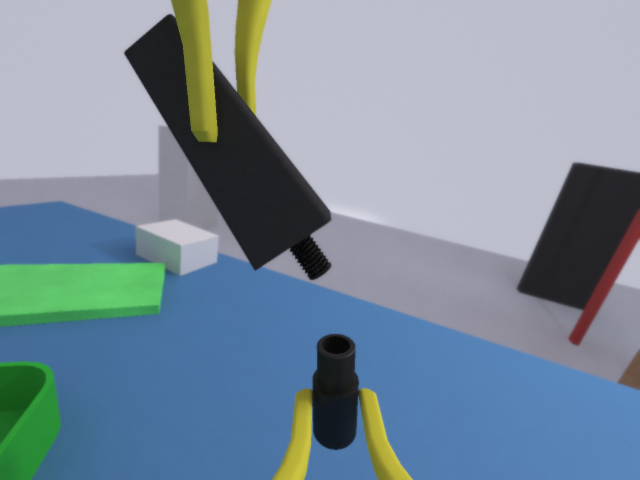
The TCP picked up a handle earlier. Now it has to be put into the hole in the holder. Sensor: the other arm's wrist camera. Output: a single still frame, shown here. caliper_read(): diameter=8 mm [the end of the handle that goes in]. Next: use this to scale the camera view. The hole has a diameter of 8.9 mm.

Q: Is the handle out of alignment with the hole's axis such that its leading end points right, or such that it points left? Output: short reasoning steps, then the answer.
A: Leading end at (320, 272)
50 mm back along its center line: (214, 120)
If it were straight, that would be at (321, 79)
The difference has a component of 110.4 px left
At about 3.96 px/mm, that's 110.4 / 3.96 = 27.9 mm
Its tail end leans asin(27.9 / 50) = 34° that way, so its leading end points right
=> right
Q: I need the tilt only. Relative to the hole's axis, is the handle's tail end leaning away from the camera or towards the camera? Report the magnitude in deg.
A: 3° away
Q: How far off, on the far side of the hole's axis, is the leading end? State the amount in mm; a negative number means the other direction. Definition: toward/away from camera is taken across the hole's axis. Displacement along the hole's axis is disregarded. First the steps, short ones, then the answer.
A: Leading end at (320, 272), hole at (336, 344)
Gap along the axis ≈ 25.5 mm
Pushed straight in, it lands at (320, 347)
Its miss has a component of 3.1 px towards the camera
Scale that way ≈ 2.02 px/mm
Offset = 3.1 / 2.02 = 1.5 mm
=> -1.5
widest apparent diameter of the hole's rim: 28 px
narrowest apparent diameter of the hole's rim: 18 px
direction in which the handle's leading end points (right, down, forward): [0.56, 0.81, 0.16]
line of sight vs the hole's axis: 53°
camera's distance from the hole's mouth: 9.6 cm
